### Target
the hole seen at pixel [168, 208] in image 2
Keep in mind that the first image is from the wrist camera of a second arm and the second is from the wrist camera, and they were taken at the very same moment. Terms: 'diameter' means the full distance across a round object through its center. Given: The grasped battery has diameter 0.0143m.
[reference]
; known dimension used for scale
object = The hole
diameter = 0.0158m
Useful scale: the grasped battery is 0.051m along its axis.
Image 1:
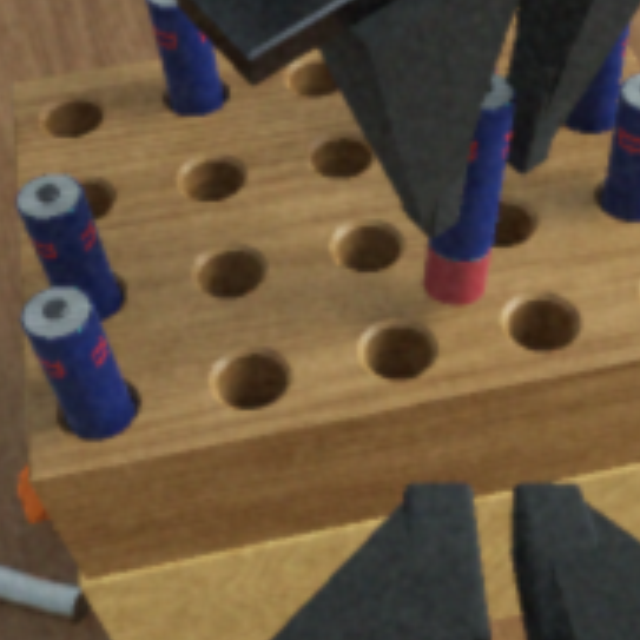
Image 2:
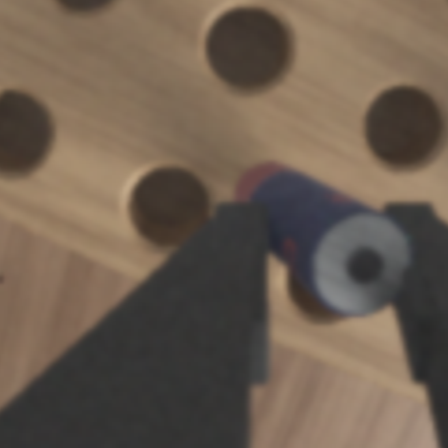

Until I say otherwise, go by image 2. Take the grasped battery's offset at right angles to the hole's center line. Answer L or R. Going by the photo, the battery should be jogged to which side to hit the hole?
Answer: L

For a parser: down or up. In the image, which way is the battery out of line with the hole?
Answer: up

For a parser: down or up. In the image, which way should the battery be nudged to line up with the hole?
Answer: down

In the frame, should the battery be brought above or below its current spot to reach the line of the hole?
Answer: Below

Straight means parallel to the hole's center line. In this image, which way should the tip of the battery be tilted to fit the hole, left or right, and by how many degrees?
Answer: Right, 8.0 degrees
